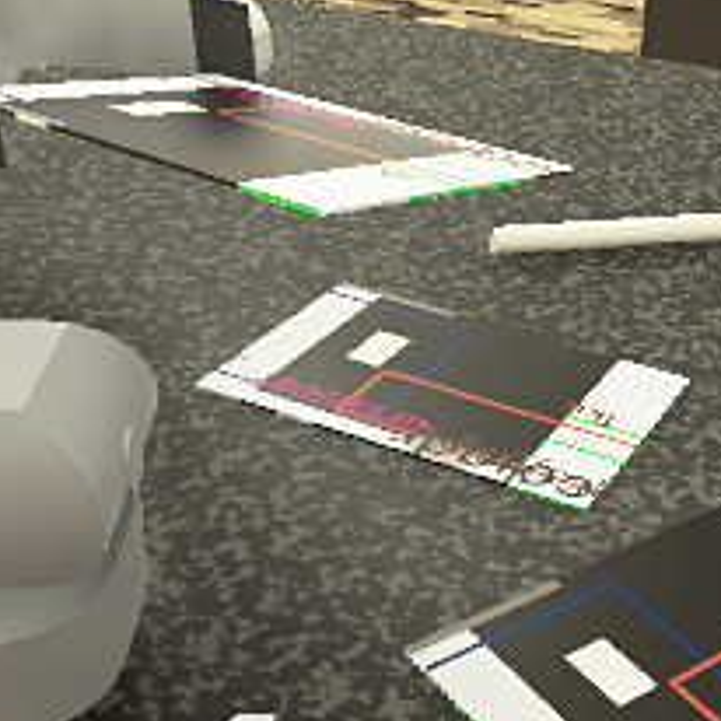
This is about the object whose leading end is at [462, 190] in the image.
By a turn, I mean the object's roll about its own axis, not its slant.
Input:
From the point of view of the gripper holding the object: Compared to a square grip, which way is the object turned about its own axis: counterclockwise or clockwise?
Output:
Counterclockwise
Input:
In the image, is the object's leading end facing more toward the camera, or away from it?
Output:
Toward
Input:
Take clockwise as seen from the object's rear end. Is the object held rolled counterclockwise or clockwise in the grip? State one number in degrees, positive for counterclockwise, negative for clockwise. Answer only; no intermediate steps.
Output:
9
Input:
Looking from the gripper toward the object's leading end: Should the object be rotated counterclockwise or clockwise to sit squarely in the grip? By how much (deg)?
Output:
Clockwise, 9 degrees
